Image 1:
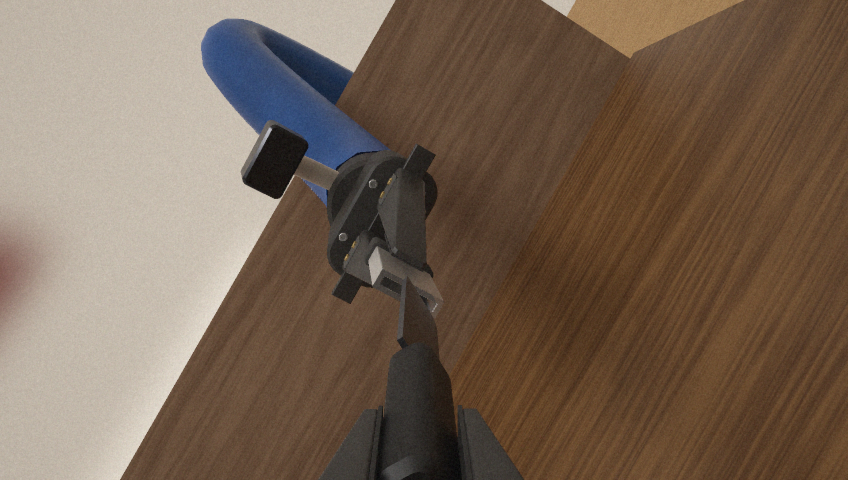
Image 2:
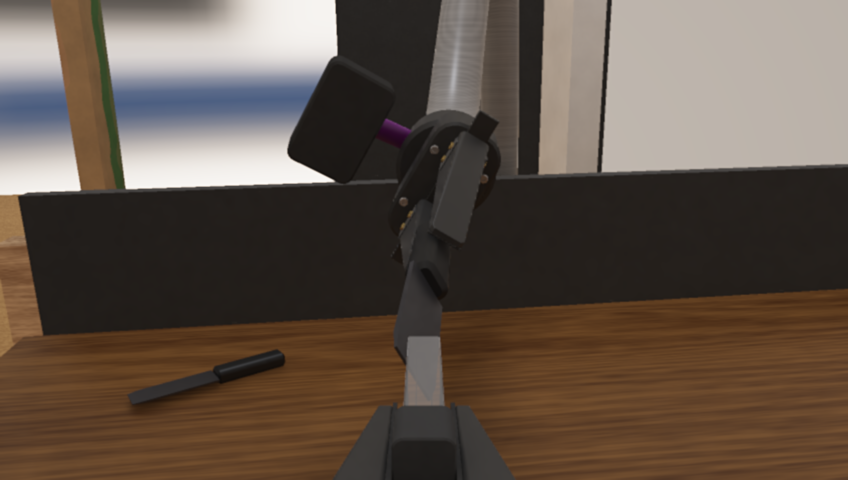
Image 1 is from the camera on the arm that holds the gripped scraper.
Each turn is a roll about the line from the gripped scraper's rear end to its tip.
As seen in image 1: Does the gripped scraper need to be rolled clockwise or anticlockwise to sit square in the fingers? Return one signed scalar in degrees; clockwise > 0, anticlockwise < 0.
30
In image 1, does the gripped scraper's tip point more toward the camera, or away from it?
away
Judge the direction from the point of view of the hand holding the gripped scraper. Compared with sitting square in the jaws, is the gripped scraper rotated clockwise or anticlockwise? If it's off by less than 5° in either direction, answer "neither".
anticlockwise
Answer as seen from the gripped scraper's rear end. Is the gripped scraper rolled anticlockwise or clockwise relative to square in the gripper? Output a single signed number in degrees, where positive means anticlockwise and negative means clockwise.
30
